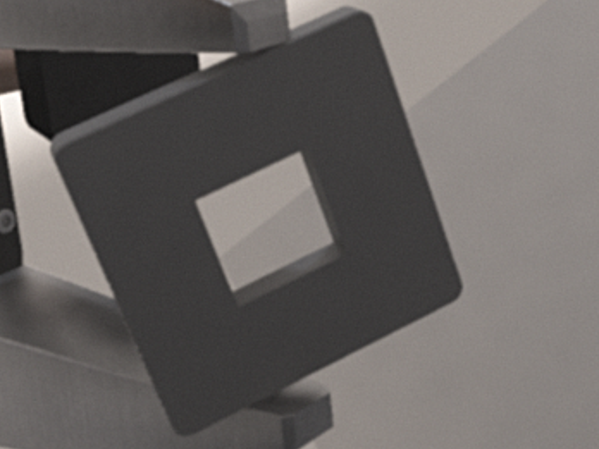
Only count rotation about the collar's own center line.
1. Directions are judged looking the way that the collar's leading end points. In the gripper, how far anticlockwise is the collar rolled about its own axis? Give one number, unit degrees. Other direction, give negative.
-15
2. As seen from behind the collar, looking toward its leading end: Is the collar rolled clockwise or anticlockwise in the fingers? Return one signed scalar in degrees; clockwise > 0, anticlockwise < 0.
15
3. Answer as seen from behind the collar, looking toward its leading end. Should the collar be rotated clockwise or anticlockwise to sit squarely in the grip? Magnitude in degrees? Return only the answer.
15° anticlockwise
